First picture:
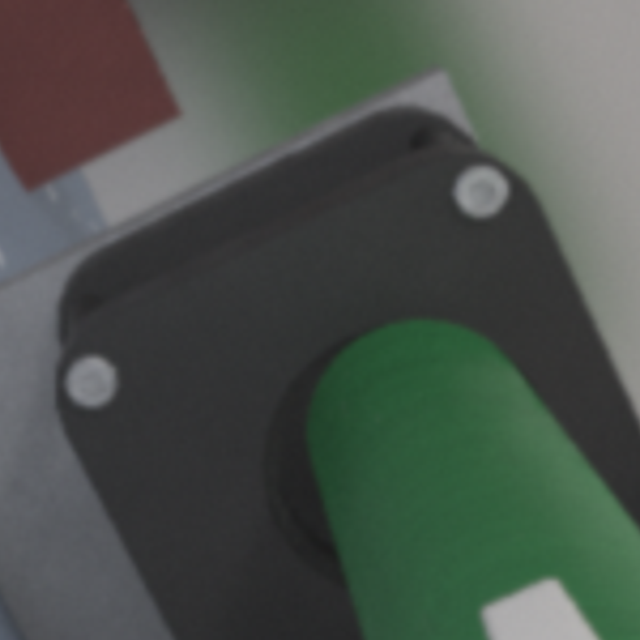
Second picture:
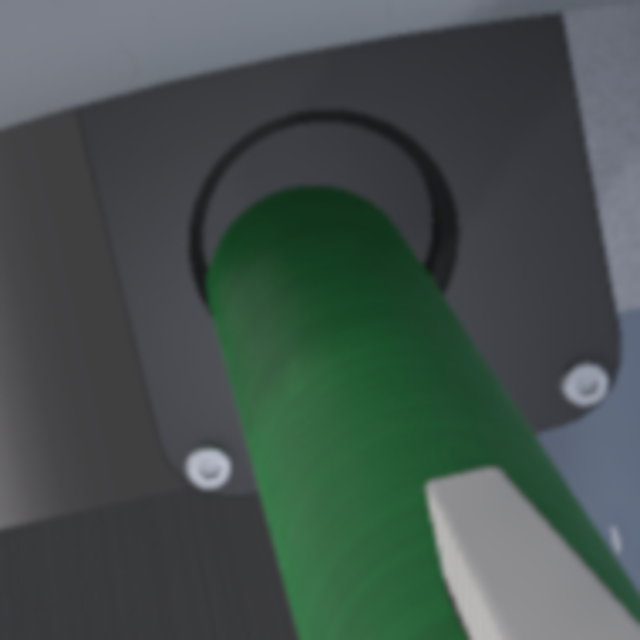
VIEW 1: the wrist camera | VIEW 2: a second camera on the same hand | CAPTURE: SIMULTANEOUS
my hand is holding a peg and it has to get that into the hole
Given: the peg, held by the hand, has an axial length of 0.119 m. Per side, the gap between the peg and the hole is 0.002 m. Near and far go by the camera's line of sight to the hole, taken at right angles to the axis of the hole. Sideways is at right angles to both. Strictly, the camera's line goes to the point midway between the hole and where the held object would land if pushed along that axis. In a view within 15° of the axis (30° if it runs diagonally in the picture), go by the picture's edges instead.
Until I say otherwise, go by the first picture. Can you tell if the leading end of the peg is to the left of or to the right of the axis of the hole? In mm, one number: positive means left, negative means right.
-2.9
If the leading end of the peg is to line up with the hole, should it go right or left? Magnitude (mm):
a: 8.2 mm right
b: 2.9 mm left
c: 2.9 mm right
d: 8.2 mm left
b
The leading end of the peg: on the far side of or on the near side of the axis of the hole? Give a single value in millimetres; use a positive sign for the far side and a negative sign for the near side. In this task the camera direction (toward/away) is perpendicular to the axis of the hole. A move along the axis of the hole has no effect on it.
-3.8
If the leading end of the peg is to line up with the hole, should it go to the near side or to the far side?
Far side
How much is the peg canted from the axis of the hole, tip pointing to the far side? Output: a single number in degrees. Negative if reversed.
2.0
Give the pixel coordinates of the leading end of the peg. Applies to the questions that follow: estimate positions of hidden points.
(417, 424)
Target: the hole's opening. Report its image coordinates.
(408, 464)
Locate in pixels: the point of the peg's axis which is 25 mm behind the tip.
(450, 490)
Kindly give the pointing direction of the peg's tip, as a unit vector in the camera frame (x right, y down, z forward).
[0.02, -0.22, 0.98]
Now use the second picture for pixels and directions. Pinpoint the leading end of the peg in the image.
(307, 278)
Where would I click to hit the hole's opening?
(323, 241)
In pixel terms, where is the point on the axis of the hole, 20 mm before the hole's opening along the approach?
(344, 287)
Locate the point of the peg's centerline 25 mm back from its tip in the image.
(338, 347)
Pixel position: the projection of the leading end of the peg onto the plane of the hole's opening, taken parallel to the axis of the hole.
(307, 277)
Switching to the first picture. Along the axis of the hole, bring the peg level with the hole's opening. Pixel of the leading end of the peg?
(416, 423)
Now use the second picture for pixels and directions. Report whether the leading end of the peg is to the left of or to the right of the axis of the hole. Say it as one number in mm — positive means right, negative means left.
-3.5
